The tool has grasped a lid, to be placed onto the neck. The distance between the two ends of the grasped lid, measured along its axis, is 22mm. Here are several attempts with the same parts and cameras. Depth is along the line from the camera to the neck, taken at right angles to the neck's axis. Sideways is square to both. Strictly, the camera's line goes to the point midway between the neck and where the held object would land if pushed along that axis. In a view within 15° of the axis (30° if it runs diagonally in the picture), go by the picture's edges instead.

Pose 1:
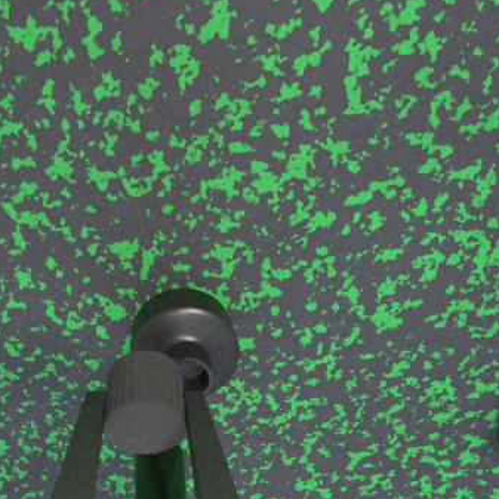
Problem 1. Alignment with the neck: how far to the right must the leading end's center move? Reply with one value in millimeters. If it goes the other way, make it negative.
15.1
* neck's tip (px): [188, 380]

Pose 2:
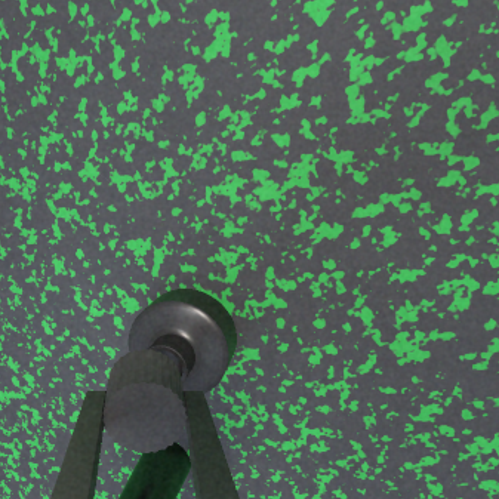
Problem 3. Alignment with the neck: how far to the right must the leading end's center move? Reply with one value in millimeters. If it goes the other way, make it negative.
2.3
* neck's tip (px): [163, 368]

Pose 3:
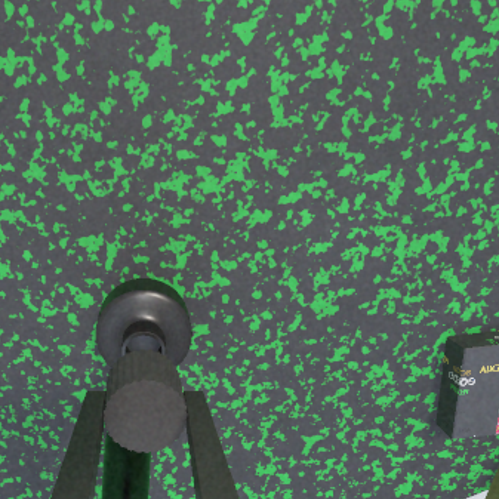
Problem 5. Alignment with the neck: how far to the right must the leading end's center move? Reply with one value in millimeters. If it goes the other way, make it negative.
-0.1
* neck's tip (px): [143, 352]

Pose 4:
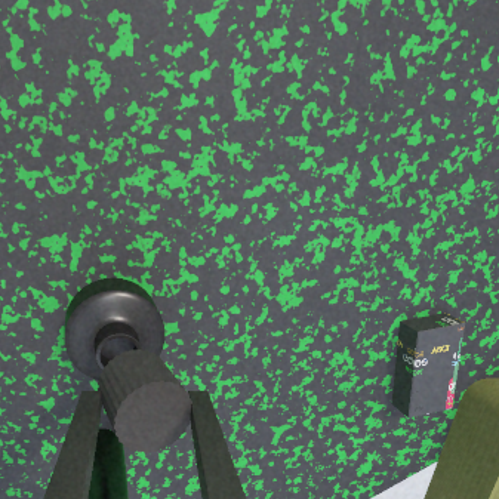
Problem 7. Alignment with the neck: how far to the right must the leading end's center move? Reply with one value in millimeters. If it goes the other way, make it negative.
-2.9
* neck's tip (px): [119, 355]

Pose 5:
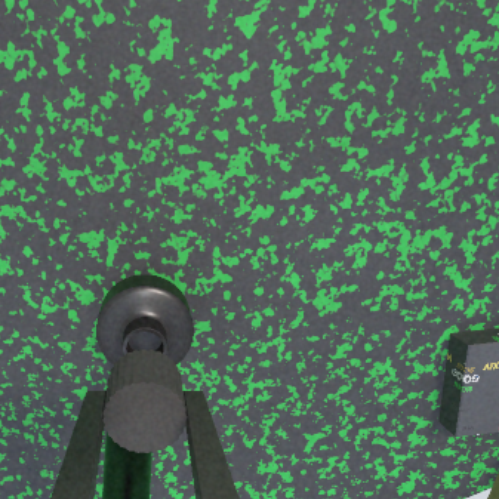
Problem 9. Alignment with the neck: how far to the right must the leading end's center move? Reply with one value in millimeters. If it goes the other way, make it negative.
0.0
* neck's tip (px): [144, 349]

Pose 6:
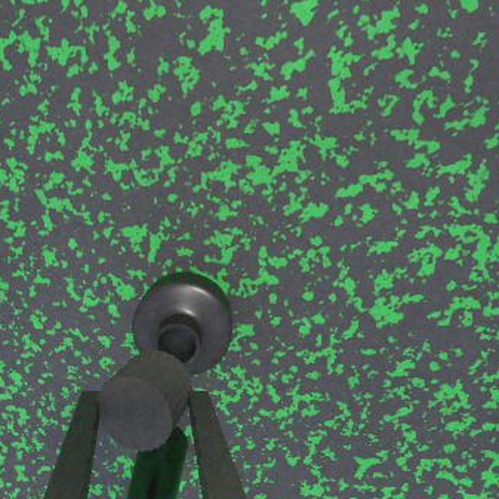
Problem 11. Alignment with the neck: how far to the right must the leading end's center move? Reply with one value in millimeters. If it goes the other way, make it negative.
2.6
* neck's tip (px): [176, 346]

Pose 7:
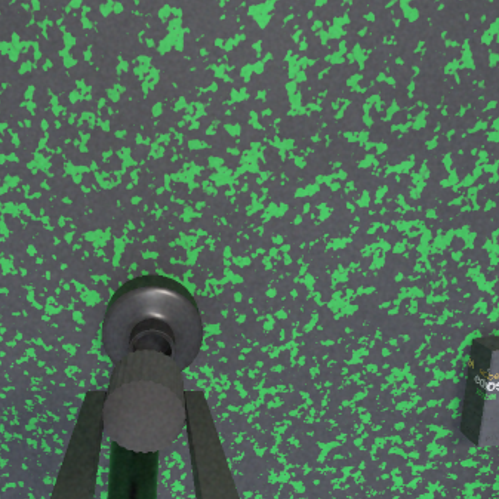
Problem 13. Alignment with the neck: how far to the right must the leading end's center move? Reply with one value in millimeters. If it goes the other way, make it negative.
1.7
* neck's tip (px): [152, 352]

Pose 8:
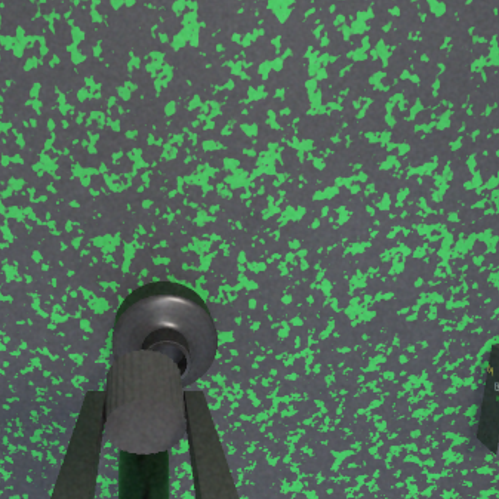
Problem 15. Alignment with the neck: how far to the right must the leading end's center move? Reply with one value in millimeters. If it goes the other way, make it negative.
8.5
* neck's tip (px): [166, 364]
